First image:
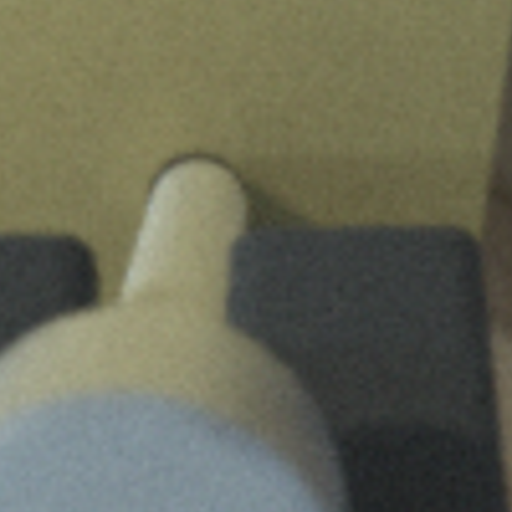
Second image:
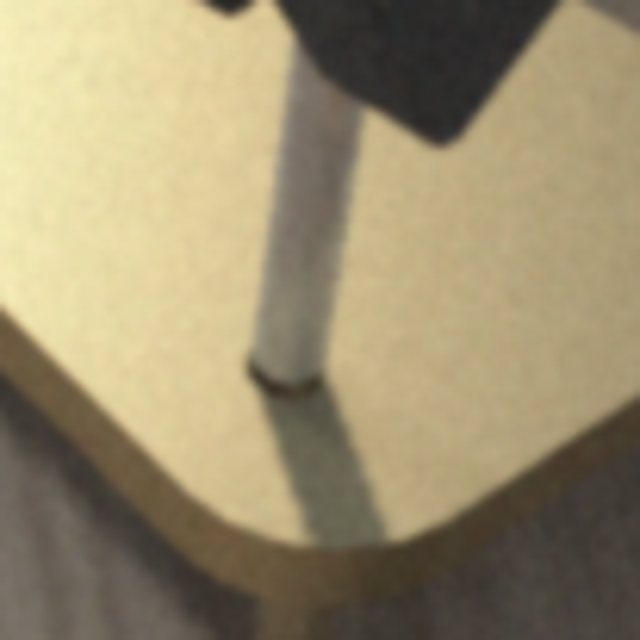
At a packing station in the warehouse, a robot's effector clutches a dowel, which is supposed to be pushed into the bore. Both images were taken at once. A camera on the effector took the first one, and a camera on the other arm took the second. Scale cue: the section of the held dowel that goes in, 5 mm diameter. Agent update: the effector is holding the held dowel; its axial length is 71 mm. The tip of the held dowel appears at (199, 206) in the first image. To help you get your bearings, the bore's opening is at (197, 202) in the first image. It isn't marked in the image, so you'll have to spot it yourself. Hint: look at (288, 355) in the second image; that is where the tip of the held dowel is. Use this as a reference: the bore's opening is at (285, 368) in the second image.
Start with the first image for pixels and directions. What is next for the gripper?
It's lined up and straight, so push it straight in.
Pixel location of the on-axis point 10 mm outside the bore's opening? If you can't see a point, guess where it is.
(190, 234)
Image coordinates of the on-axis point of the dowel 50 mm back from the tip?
(152, 440)
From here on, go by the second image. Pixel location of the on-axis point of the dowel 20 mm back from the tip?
(318, 149)
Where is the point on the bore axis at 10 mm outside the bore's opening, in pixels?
(299, 269)
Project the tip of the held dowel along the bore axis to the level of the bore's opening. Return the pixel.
(286, 369)
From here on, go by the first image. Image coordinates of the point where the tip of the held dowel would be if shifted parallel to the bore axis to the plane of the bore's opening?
(199, 202)
